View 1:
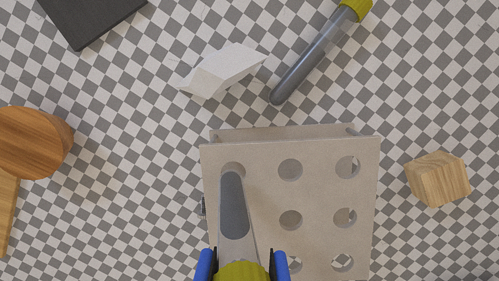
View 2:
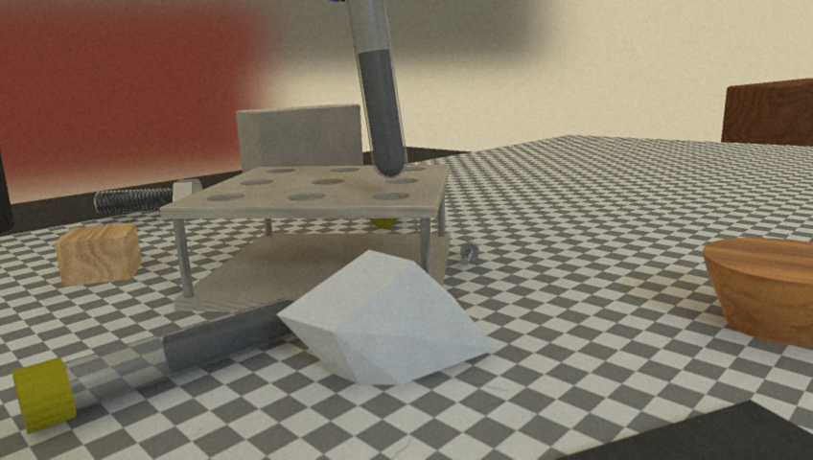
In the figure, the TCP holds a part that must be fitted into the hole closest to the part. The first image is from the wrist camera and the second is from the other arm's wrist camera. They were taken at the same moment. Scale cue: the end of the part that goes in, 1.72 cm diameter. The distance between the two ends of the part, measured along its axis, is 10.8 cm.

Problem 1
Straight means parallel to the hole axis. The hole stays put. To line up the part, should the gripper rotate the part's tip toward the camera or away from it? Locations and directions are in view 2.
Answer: Rotate the tip 2° away from the camera.
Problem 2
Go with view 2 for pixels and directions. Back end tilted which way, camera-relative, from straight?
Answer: Away from the camera.
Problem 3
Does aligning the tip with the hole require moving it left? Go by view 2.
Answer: yes
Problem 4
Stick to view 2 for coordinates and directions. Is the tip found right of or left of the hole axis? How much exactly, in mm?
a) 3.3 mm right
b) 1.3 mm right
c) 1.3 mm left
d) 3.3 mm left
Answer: b
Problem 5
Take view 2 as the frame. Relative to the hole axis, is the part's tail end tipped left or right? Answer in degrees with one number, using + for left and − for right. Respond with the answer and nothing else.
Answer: 6
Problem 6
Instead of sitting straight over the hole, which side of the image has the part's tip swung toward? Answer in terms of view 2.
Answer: Right
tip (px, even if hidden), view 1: (230, 176)
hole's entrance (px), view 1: (233, 173)
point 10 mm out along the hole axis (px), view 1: (232, 178)
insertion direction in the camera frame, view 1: [0.00, -0.26, 0.96]
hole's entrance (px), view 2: (390, 196)
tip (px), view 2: (392, 177)
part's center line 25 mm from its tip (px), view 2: (384, 126)
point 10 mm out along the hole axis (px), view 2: (389, 176)
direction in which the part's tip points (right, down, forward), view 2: [0.14, 0.96, 0.23]
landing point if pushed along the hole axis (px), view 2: (393, 196)
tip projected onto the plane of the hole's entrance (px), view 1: (231, 171)
